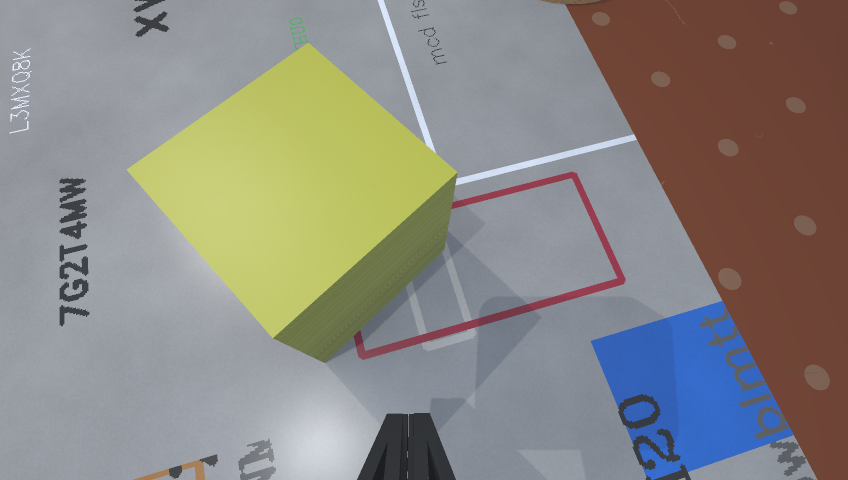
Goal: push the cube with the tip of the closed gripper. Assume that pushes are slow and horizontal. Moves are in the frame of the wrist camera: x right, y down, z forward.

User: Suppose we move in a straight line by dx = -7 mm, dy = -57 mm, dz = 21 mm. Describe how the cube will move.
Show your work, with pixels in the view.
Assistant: The push goes from [408, 423] to [388, 198].
In the view, it goes mostly up.
The center of mass is at [317, 217]. Projected to the push's height, it's at [304, 193].
The push's line passes right of the center of mass.
Pushing up, right of the center of mass, turns it counterclockwise.
Answer: It slides, and turns counterclockwise by about 20° (seen from above).

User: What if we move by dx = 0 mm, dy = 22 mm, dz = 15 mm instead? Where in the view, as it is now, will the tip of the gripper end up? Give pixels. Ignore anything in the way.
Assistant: [410, 478]

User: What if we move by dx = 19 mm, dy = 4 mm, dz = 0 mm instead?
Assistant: [485, 438]

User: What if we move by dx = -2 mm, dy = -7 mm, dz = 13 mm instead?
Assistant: [404, 378]

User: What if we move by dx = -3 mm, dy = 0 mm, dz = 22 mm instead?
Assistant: [400, 391]

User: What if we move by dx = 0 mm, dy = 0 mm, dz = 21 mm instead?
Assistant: [411, 393]

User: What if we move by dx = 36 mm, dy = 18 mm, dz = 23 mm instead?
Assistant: [534, 451]
